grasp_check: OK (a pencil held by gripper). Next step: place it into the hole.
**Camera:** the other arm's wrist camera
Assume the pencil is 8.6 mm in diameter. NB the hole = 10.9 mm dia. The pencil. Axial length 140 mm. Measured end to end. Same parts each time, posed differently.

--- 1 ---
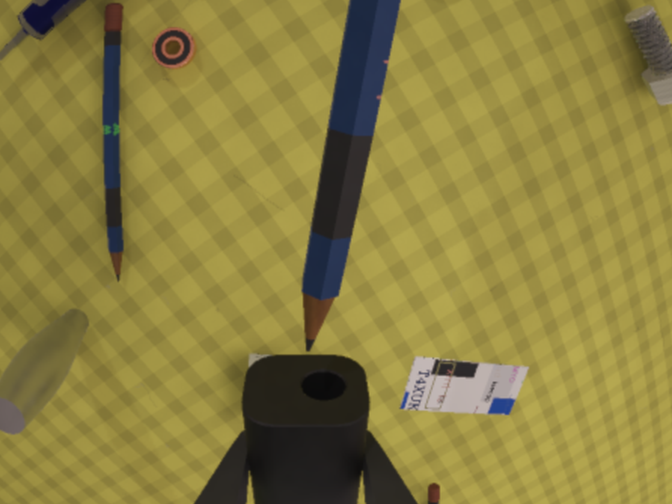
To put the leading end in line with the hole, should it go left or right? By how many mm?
3.8 mm right
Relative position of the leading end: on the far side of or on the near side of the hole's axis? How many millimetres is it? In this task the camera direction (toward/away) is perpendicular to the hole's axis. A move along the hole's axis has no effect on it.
4.1 mm to the near side
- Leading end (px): (307, 350)
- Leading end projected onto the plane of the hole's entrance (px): (307, 395)

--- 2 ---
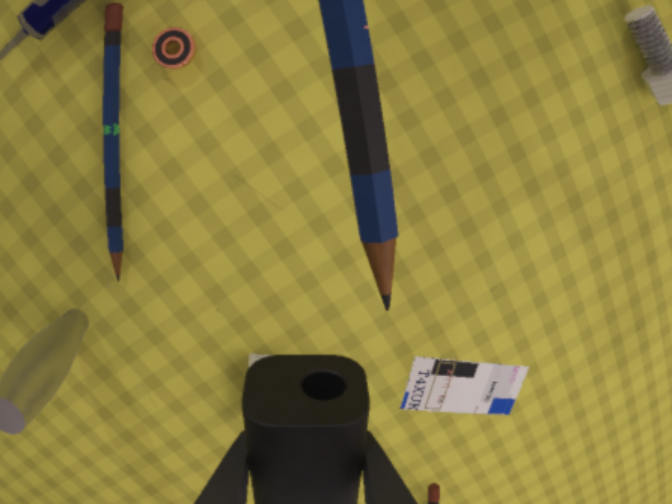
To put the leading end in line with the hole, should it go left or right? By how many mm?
13.4 mm left
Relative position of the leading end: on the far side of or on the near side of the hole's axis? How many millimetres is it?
2.2 mm to the near side
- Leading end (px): (387, 309)
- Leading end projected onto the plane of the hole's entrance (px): (377, 394)

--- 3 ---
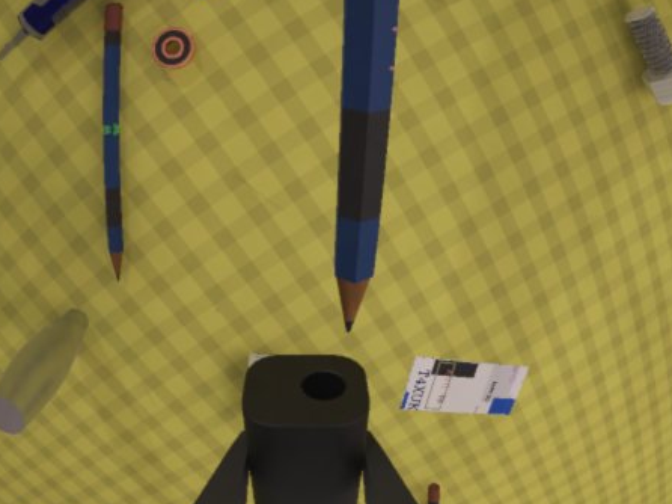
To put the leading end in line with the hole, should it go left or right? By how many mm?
5.1 mm left
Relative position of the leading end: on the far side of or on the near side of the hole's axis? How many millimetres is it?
3.8 mm to the near side
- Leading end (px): (348, 331)
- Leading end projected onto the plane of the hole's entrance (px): (344, 395)

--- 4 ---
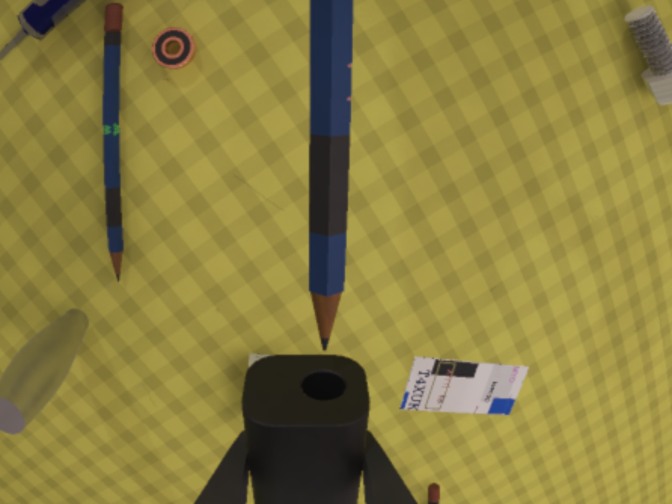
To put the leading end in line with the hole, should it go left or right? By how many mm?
0.0 mm
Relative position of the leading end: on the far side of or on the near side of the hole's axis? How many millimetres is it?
0.0 mm
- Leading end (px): (324, 350)
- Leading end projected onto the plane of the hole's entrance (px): (323, 384)

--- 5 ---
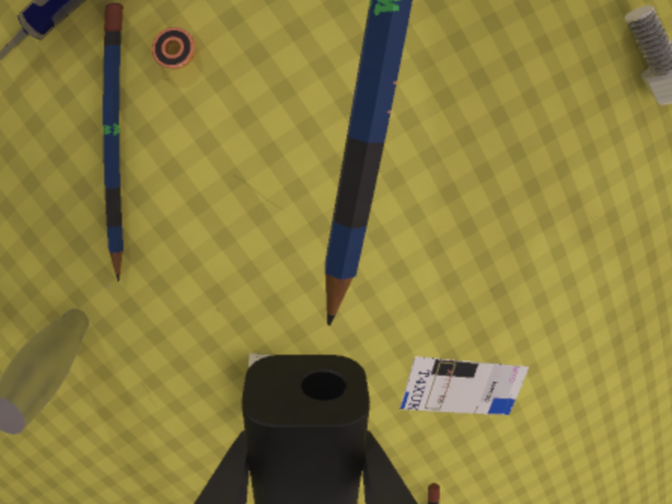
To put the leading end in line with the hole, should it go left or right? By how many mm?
0.9 mm left
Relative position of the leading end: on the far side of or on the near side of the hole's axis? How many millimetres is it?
13.5 mm to the far side
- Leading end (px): (329, 325)
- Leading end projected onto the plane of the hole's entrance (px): (328, 351)

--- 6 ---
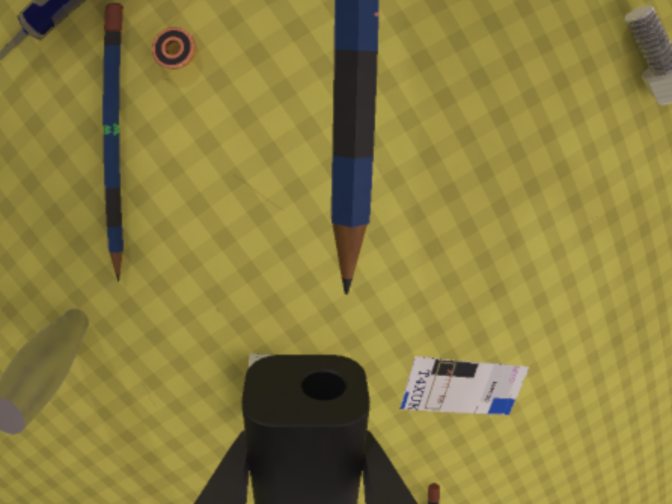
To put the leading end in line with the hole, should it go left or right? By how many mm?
4.4 mm left
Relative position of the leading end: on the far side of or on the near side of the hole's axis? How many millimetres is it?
0.5 mm to the near side
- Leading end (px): (346, 293)
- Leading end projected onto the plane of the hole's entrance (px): (341, 386)

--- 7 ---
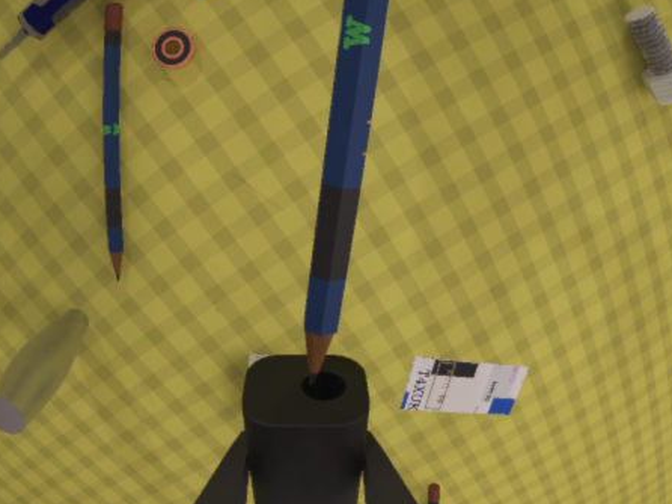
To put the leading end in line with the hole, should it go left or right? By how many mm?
2.9 mm right
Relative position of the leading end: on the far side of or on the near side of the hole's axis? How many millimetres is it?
1.0 mm to the near side
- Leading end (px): (311, 383)
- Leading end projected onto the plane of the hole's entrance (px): (311, 386)

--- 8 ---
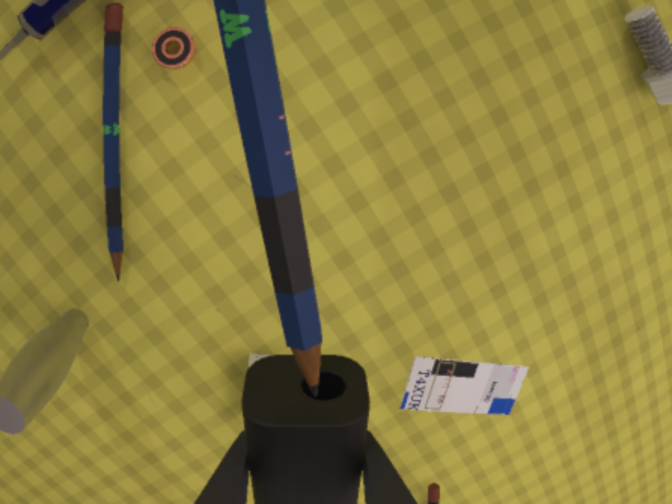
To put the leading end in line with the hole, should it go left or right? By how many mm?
1.8 mm right
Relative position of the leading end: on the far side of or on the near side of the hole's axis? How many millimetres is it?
7.3 mm to the near side
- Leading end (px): (315, 395)
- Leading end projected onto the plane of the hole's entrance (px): (315, 404)
